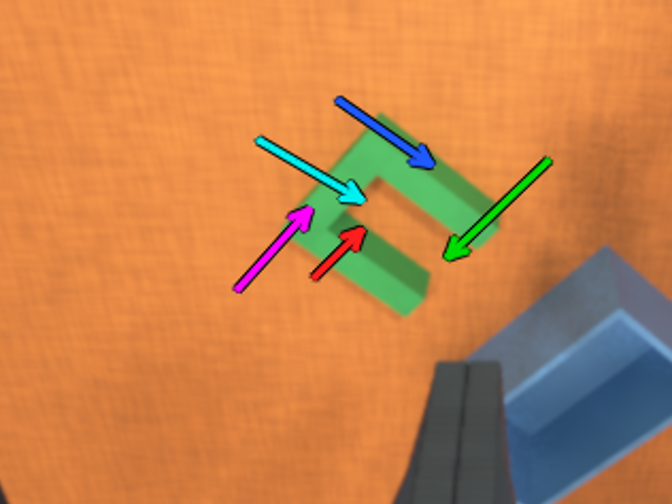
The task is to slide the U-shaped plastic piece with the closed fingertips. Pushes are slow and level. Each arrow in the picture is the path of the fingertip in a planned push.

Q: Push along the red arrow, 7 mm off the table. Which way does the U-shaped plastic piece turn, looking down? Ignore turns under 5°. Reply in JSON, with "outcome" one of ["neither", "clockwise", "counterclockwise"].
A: {"outcome": "neither"}
